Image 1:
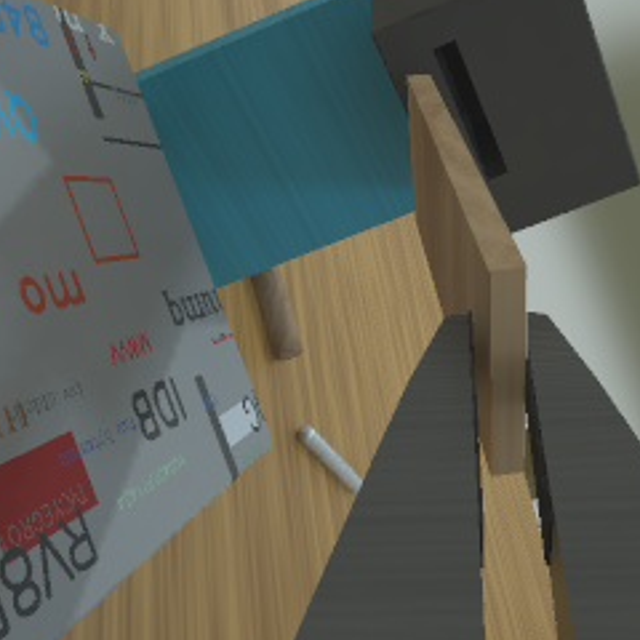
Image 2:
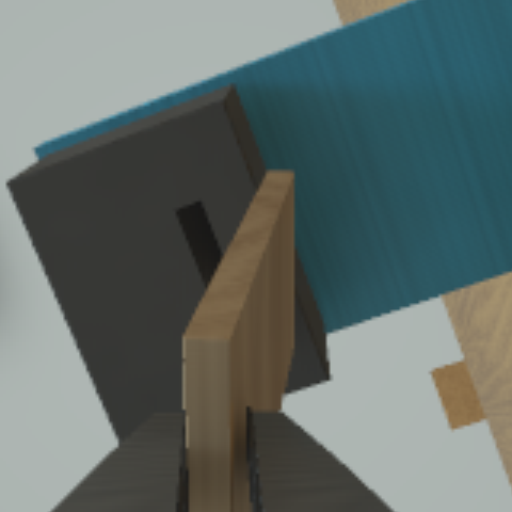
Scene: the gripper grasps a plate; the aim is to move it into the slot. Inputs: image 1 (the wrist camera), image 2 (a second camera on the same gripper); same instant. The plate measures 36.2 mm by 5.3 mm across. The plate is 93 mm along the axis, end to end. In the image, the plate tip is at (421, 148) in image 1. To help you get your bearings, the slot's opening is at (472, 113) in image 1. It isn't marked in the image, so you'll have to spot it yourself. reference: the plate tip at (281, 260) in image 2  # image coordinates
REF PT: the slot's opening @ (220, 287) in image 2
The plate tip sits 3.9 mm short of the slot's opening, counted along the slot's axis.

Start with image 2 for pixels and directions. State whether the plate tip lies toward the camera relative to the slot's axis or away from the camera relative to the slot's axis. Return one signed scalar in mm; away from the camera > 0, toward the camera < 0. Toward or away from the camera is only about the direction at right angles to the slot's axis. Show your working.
Image 2: tip at (281, 260), slot at (220, 287)
Image 1: tip at (421, 148), slot at (472, 113)
Let g be the gap along the axis, d the offset away from image 2's camera, and s the offset to the right in image 2
s ≈ 11.6 mm
In image 2 it looks -7.9 mm out along the axis: 0.28 g + 0.96 d - 0.09 s = -7.9
In image 1 it looks 4.5 mm out along the axis: 0.37 g - 0.86 d - 0.35 s = 4.5
Solving: g = 3.9 mm, d = -8.3 mm
So: -8.3
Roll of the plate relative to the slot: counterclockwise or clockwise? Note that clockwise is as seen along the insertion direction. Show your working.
Across its tip, its midline runs from (268, 260) to (294, 260)
Matched to the slot, that would run from (269, 264) to (293, 256)
So it's rolled about 20° clockwise
So: Clockwise
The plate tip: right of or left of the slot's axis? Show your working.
Tip at (281, 260), slot at (220, 287)
Gap along the axis ≈ 3.9 mm
Pushed straight in, it lands at (281, 255)
Its miss has a component of 56.6 px right
Scale that way ≈ 4.87 px/mm
Offset = 56.6 / 4.87 = 11.6 mm
So: Right
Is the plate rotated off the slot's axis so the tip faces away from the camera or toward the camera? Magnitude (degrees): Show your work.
If it were straight, the plate would be seen about 14° from end-on
It's seen about 17° from end-on
Its tail end leans 17 - 14 = 3° away from the camera, so its tip points toward the camera
So: 3° toward
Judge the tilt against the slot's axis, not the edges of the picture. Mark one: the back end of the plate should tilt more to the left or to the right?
right
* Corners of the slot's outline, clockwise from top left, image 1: (432, 49), (455, 39), (508, 172), (487, 180)
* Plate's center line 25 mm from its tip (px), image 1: (437, 189)
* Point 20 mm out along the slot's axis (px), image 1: (481, 145)
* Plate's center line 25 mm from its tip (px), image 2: (268, 299)
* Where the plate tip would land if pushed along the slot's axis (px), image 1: (420, 141)
